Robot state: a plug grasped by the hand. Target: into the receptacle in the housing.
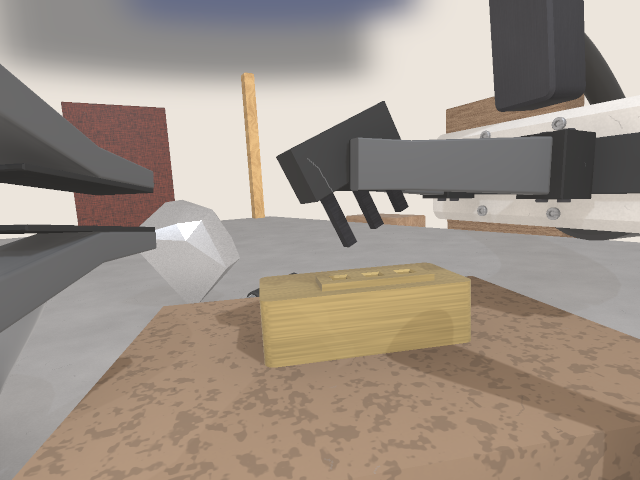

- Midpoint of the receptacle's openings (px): (372, 274)
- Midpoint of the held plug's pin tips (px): (377, 226)
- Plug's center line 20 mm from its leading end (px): (351, 173)
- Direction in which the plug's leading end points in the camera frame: [0.45, 0.86, 0.25]

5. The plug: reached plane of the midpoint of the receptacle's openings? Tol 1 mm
No
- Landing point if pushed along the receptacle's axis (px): (379, 276)

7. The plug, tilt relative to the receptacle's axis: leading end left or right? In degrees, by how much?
Right, 22°

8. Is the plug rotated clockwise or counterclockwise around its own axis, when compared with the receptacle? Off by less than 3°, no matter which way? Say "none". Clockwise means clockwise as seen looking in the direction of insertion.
Counterclockwise

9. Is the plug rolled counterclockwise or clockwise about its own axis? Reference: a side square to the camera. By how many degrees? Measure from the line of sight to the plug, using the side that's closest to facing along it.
Counterclockwise, 30°

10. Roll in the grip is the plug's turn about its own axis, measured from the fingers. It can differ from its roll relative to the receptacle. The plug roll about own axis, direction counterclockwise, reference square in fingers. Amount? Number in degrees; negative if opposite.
1

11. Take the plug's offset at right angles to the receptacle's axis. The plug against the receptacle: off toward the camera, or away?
toward the camera

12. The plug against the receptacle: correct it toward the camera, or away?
away

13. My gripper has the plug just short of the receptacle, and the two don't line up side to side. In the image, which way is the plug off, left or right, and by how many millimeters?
Right, 2 mm

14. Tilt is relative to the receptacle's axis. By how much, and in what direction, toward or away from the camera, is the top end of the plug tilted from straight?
11° toward the camera

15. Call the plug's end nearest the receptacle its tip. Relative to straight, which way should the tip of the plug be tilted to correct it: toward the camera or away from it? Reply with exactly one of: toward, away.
toward
